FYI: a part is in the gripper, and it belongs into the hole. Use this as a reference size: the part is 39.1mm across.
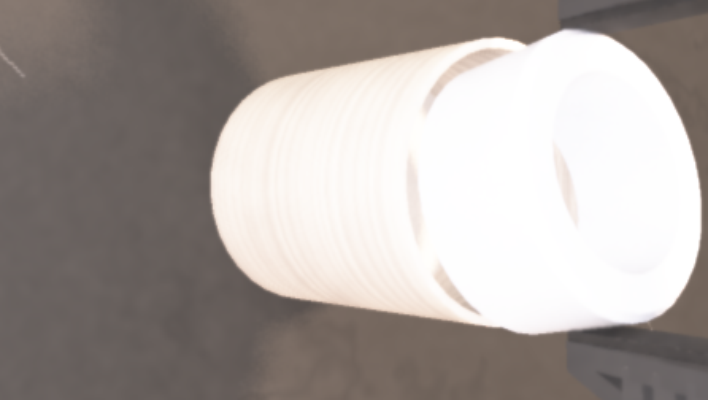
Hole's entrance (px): (505, 182)
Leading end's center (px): (518, 197)
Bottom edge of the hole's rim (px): (506, 317)
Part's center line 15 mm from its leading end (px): (607, 174)
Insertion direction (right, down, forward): [-0.60, 0.00, 0.80]
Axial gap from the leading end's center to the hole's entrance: 6.0 mm
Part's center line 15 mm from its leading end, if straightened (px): (608, 196)
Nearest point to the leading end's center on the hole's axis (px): (536, 182)
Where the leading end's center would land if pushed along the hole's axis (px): (487, 197)
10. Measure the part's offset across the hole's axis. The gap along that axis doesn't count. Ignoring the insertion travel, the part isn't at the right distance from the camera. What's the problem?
It's too close to the camera.
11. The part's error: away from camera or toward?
Toward the camera.
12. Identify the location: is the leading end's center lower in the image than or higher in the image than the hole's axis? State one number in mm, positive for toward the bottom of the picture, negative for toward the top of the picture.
2.1
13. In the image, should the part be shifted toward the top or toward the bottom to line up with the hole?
Toward the top
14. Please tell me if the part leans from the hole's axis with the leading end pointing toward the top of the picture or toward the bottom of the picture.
Down
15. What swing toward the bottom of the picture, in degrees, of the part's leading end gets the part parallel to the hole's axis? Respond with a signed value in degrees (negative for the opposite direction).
-11.4
